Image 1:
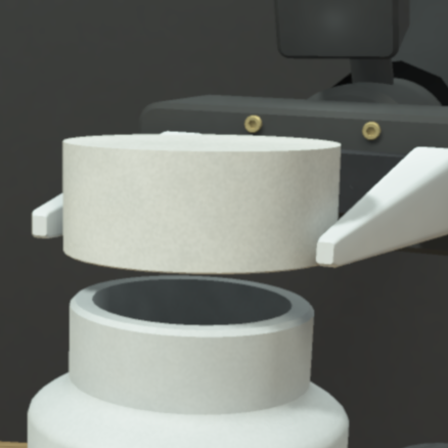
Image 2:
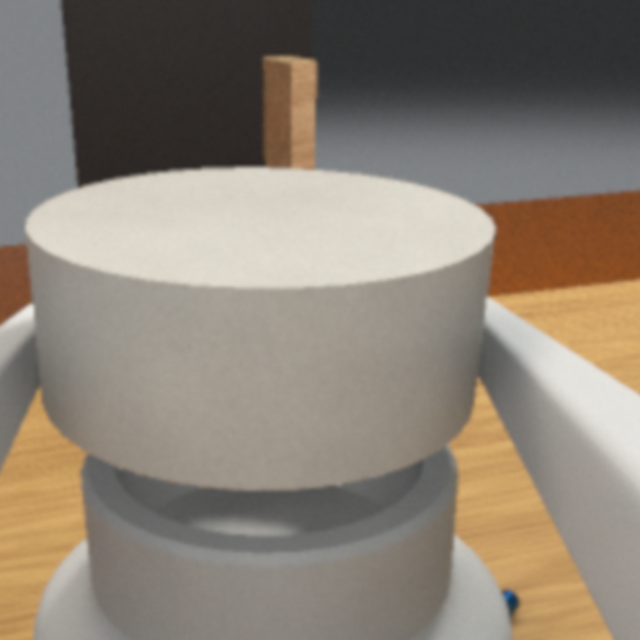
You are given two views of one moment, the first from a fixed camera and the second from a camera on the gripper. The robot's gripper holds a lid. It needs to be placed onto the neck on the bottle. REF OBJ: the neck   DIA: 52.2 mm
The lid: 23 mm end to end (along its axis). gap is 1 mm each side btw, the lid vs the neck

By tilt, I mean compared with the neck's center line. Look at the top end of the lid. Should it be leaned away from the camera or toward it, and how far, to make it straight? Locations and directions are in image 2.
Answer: Away from the camera, 2 degrees
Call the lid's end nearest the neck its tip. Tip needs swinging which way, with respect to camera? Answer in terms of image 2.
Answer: Toward the camera.
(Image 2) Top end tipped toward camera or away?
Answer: toward
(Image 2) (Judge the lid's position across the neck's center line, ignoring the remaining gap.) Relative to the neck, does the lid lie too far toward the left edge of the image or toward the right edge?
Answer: It lies too far toward the left edge.
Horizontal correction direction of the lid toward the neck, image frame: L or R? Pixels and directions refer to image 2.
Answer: R
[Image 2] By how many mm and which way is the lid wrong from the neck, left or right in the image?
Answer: 1.3 mm left
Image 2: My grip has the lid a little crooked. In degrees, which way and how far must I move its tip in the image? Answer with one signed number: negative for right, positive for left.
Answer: -2°
